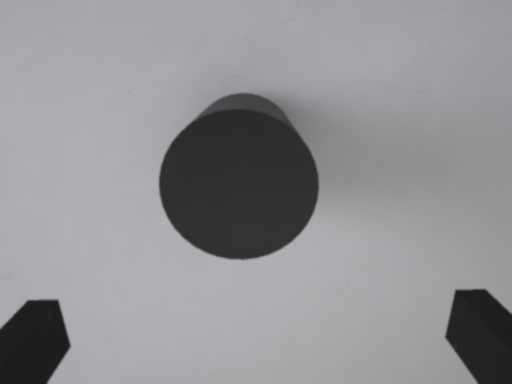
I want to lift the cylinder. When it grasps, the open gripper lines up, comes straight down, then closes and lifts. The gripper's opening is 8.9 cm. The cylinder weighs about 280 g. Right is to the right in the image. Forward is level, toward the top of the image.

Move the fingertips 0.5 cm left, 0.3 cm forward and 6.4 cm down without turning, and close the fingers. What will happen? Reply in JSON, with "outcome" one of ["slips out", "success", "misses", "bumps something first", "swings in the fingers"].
{"outcome": "misses"}

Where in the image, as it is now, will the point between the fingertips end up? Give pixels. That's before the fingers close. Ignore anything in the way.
(242, 199)

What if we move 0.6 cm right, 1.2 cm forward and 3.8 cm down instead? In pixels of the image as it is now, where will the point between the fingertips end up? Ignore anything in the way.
(275, 204)

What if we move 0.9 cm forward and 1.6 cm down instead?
(256, 245)

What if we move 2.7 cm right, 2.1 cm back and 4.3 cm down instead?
(327, 281)
